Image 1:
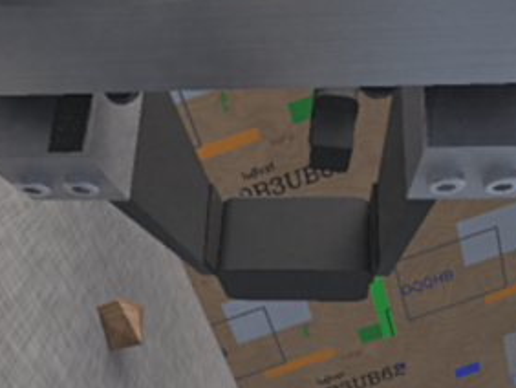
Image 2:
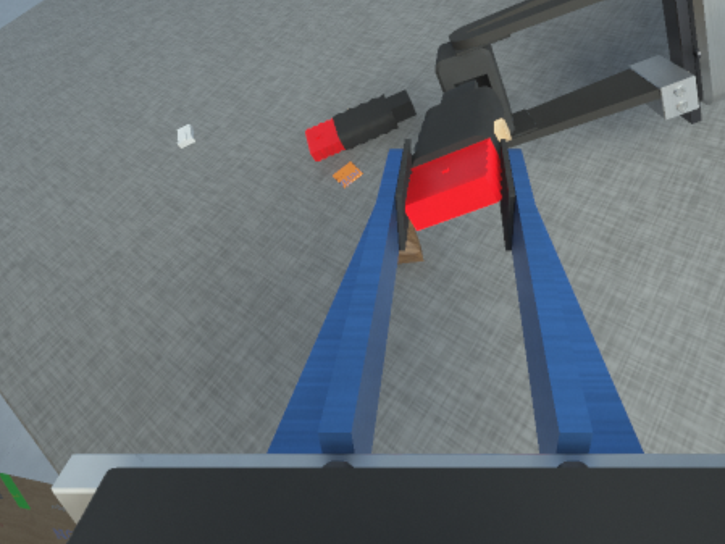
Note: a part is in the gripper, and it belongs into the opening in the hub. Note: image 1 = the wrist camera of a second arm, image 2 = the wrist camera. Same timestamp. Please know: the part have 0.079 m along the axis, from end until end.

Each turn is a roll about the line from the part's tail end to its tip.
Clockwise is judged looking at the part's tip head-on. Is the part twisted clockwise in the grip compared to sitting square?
Yes
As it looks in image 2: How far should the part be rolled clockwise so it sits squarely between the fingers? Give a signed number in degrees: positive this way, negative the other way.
25.5
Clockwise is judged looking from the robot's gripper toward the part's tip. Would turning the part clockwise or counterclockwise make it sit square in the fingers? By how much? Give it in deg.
25.5 degrees clockwise
